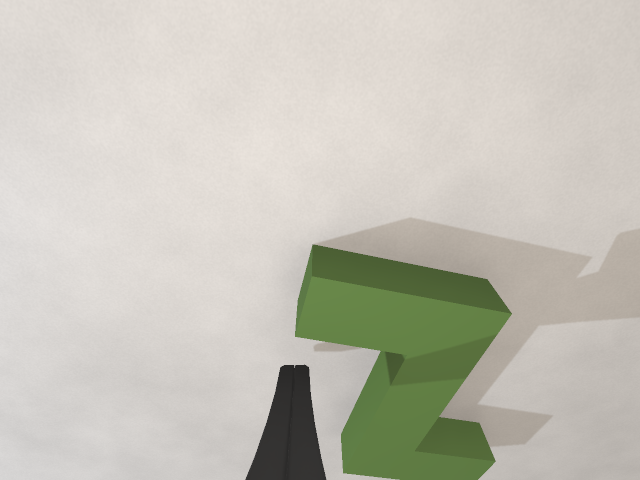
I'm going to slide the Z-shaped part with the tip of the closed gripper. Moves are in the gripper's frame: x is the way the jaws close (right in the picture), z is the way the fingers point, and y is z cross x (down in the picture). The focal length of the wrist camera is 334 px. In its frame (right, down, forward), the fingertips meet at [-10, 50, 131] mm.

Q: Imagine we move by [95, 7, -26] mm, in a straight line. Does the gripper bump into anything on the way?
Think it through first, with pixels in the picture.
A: Path of the gripper's tip: [295, 367] to [572, 442]
Height above the table: 7 mm to 33 mm
After 30 mm, a finger hits the Z-shaped part at [385, 397].
Answer: Yes

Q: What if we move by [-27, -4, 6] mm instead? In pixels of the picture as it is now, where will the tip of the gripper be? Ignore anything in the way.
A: [227, 349]

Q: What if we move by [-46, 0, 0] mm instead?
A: [176, 368]

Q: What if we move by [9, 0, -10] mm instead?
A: [317, 391]

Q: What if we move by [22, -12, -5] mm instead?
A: [353, 356]
